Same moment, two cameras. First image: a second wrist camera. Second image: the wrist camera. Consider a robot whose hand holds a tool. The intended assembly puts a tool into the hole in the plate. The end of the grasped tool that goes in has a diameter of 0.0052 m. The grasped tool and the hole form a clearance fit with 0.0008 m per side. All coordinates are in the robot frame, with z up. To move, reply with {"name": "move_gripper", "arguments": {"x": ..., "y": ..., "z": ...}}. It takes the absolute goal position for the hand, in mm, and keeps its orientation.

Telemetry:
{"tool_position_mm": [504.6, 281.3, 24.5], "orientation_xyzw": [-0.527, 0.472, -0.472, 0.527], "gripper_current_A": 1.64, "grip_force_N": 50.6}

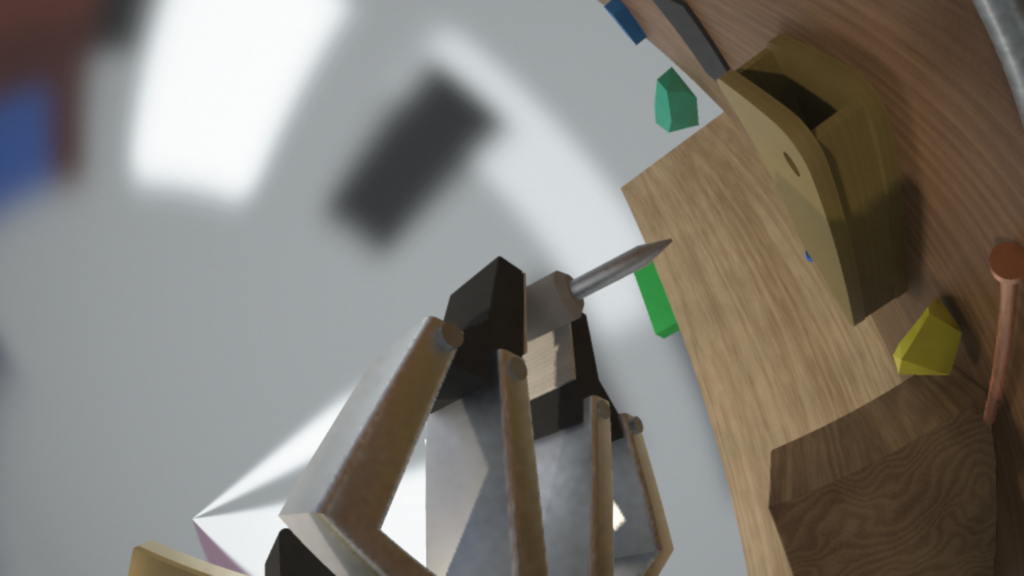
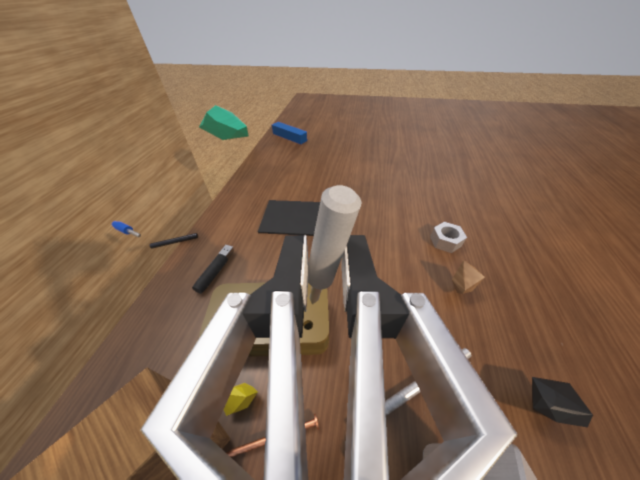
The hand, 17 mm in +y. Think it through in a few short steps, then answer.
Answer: Now at [504.6, 281.3, 24.5]
Move by [0.0, 17.0, 0.0]
x: 504.6 + 0.0 = 504.6
y: 281.3 + 17.0 = 298.3
z: 24.5 + 0.0 = 24.5
=> {"name": "move_gripper", "arguments": {"x": 504.6, "y": 298.3, "z": 24.5}}
